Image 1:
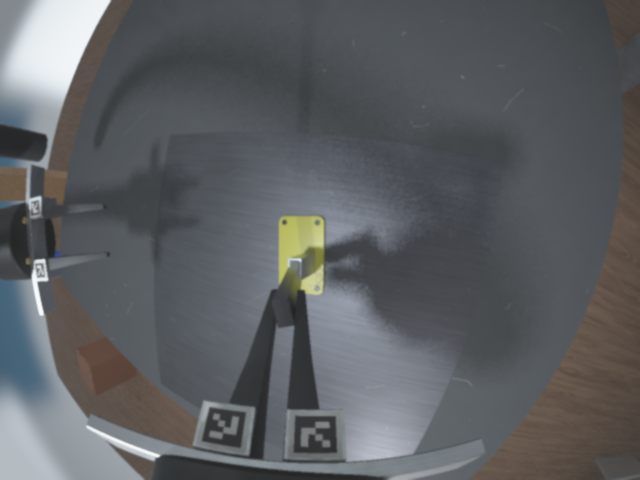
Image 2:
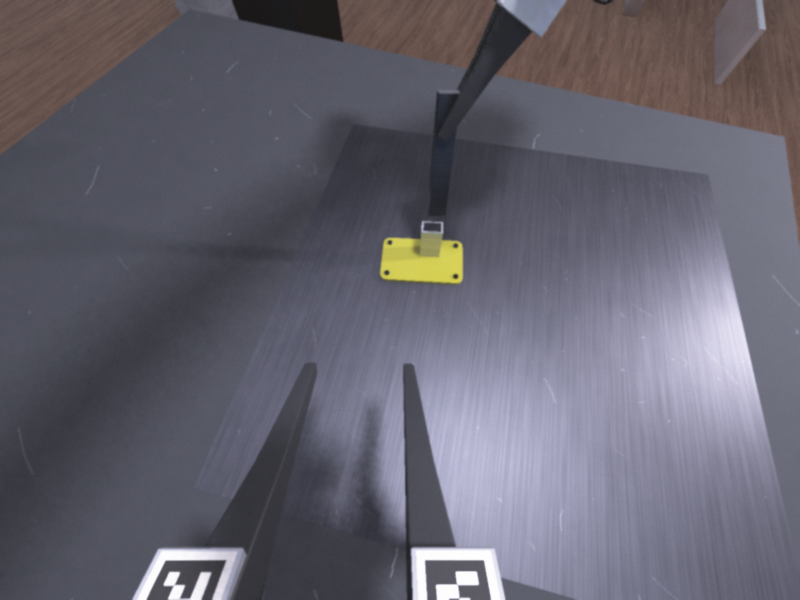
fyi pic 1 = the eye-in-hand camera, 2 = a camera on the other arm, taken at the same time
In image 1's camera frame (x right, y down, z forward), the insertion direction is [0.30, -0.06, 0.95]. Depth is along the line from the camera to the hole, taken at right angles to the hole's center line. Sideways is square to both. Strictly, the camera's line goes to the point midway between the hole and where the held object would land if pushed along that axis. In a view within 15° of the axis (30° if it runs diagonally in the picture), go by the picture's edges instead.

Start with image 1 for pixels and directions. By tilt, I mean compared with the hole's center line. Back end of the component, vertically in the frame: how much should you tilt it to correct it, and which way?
9°, up
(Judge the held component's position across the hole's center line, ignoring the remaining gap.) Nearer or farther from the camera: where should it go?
farther
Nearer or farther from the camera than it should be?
nearer
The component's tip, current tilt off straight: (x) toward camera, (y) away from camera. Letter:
y
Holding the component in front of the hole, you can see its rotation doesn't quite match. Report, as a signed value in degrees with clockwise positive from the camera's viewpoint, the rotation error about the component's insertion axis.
-11 degrees
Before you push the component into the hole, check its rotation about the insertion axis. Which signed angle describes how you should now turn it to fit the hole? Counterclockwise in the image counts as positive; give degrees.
-11°
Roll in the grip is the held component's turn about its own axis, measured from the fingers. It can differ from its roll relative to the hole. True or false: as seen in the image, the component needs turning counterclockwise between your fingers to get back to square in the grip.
False
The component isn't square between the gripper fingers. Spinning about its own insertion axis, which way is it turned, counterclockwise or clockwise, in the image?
counterclockwise
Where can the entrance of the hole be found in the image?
[294, 269]
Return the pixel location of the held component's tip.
[295, 274]
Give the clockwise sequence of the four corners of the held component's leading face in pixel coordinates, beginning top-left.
[288, 267], [298, 265], [301, 282], [291, 284]
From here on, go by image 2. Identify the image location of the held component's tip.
[436, 213]
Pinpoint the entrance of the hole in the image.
[432, 227]
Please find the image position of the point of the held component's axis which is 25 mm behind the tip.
[439, 180]
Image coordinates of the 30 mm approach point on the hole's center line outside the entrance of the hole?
[435, 198]
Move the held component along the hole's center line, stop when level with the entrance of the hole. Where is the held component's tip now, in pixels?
[435, 222]
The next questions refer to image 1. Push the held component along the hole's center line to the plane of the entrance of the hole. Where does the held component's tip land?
[300, 272]
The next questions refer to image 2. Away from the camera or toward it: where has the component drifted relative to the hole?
Away from it
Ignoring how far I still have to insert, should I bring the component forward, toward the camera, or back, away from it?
I should bring it forward.
